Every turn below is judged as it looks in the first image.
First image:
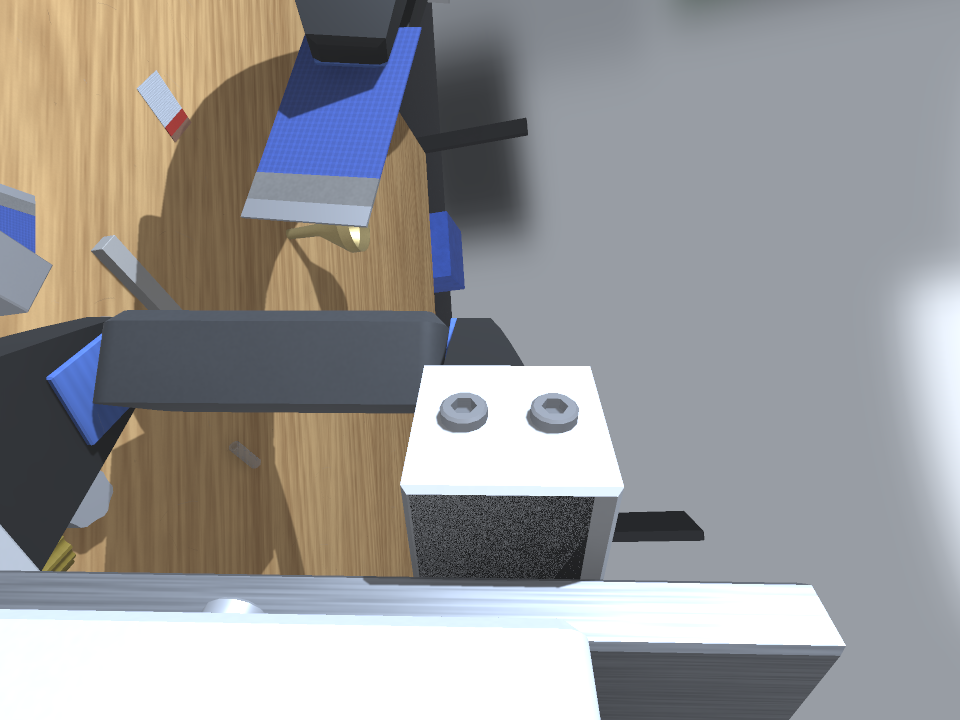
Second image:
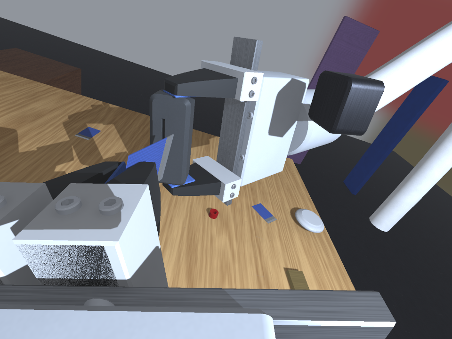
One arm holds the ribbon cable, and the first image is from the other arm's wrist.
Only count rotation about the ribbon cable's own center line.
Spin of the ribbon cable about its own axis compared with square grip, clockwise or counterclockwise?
counterclockwise
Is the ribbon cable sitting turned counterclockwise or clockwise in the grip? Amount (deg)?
counterclockwise, 18.0 degrees
